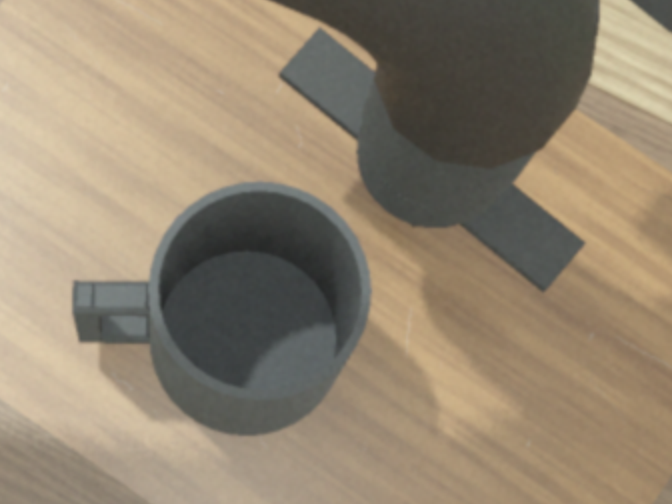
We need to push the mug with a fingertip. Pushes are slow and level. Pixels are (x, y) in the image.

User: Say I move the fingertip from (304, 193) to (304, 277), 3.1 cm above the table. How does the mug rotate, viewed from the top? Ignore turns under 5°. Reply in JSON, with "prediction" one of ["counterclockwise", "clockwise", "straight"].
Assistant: {"prediction": "clockwise"}
